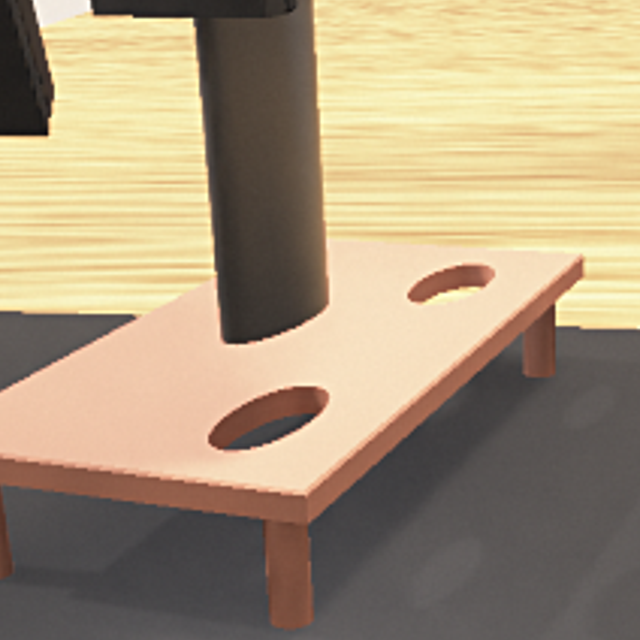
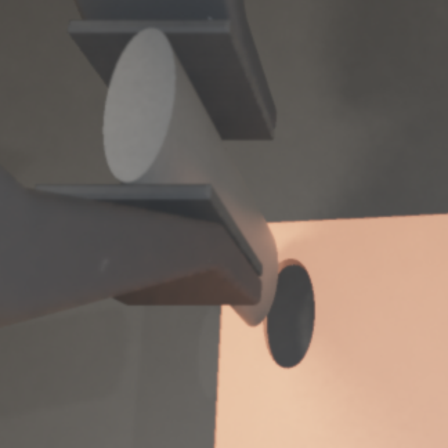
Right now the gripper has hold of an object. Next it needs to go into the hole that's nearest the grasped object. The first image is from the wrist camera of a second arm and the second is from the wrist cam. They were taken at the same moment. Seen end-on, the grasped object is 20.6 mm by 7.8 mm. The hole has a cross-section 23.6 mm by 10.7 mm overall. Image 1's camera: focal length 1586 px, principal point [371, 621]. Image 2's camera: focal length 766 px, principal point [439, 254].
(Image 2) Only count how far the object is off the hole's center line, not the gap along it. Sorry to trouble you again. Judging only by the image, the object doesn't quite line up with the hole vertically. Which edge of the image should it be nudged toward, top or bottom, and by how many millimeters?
Bottom, 3.5 mm
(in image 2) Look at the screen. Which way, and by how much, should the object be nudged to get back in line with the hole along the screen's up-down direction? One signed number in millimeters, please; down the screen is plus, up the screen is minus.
+3.5 mm
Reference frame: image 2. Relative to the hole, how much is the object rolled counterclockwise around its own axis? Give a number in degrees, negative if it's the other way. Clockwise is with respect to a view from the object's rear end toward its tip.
-3
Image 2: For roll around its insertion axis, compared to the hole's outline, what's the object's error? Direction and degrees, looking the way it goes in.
Clockwise 3°
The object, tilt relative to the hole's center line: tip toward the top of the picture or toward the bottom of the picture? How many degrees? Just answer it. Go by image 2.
0 degrees
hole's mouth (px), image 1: [270, 416]
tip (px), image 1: [277, 318]
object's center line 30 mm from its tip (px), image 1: [257, 33]
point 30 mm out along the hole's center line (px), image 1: [251, 156]
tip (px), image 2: [257, 274]
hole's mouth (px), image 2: [289, 312]
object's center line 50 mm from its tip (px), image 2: [171, 147]
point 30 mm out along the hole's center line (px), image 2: [256, 261]
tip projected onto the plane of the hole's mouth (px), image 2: [271, 295]
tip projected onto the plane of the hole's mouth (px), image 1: [284, 430]
